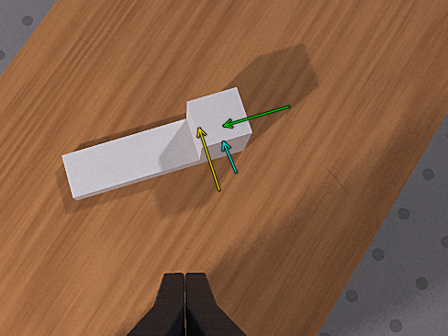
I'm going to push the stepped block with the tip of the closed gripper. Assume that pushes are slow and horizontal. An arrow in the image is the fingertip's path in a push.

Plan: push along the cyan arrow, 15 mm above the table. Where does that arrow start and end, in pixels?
From [236, 172] to [223, 142]

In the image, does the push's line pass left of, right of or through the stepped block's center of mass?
Right of it

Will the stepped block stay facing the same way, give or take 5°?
No
